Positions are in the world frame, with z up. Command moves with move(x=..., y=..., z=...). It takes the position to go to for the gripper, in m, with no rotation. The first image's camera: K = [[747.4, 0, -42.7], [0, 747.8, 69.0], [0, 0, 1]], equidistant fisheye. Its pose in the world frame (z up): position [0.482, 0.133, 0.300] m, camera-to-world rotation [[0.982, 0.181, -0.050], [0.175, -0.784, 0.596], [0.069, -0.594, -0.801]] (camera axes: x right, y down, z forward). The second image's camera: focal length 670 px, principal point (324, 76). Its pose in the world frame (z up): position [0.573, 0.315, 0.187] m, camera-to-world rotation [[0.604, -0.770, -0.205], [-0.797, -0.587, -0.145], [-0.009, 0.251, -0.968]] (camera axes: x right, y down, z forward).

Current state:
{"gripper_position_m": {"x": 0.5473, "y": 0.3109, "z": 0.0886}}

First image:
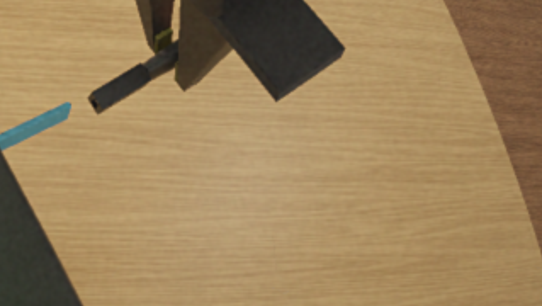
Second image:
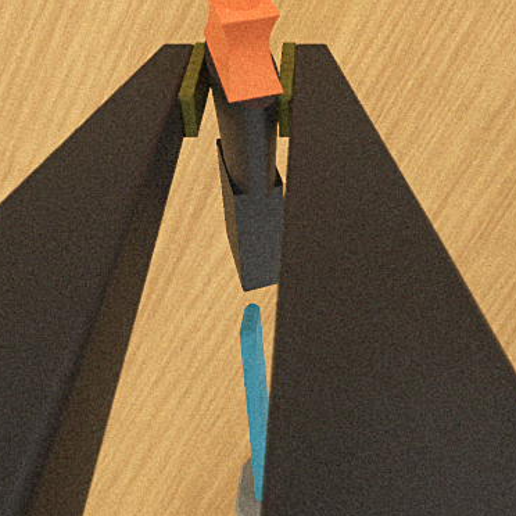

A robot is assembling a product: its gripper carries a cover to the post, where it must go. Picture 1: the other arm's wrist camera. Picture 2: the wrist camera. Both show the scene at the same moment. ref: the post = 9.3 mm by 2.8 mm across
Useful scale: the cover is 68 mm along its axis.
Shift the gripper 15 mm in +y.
move(x=0.5473, y=0.3259, z=0.0886)
